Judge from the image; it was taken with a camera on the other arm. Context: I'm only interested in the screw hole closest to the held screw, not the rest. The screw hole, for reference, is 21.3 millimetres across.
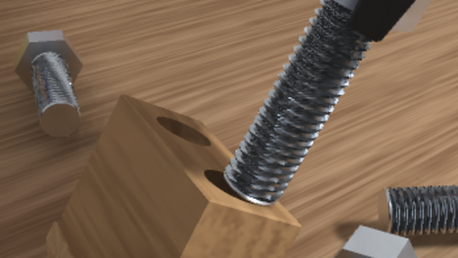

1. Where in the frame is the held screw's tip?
[250, 188]

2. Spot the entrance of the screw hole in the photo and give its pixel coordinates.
[234, 186]

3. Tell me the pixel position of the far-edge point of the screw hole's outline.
[238, 179]

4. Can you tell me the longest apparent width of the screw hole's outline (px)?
68 px

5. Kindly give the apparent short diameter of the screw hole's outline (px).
18 px

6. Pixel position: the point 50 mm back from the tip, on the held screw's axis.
[328, 54]

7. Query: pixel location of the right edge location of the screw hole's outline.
[264, 202]

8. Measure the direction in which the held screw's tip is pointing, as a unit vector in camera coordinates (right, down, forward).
[-0.48, 0.82, 0.33]

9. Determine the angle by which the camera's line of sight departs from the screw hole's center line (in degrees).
75°

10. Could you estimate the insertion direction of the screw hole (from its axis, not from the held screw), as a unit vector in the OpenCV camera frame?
[-0.46, 0.87, 0.15]

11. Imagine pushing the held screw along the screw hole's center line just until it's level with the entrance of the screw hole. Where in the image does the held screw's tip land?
[247, 193]

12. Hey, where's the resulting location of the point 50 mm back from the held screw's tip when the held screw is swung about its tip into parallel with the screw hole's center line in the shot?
[324, 47]

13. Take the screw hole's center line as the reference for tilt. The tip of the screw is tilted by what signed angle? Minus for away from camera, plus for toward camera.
-10°

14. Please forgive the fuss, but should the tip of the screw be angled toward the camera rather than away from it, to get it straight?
Yes

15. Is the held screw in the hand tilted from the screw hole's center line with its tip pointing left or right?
Left
